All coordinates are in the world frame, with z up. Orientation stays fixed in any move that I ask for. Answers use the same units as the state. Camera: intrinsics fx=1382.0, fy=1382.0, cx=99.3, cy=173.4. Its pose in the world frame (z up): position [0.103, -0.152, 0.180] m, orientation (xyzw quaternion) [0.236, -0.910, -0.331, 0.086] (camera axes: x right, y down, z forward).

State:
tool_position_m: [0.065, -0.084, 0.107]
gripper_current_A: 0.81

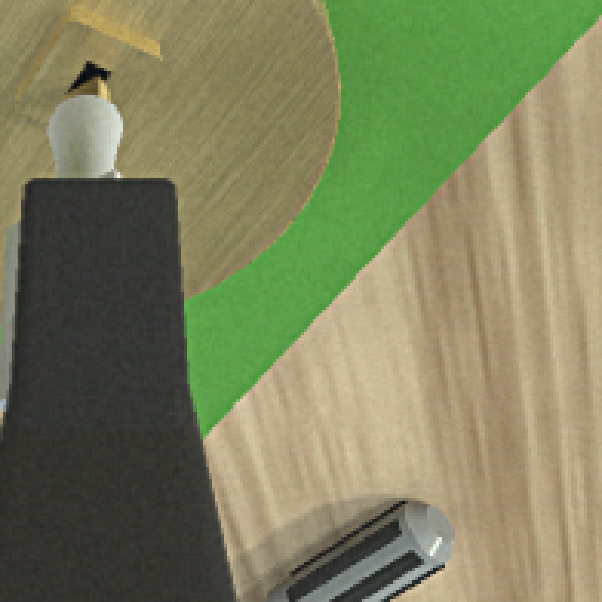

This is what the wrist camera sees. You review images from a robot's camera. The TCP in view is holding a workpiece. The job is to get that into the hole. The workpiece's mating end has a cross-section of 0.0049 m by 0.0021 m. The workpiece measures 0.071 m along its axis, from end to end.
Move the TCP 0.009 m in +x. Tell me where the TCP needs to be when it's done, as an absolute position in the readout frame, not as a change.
[0.074, -0.084, 0.107]

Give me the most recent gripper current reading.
0.81 A

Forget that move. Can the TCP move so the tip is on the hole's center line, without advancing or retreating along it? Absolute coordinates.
[0.065, -0.084, 0.107]
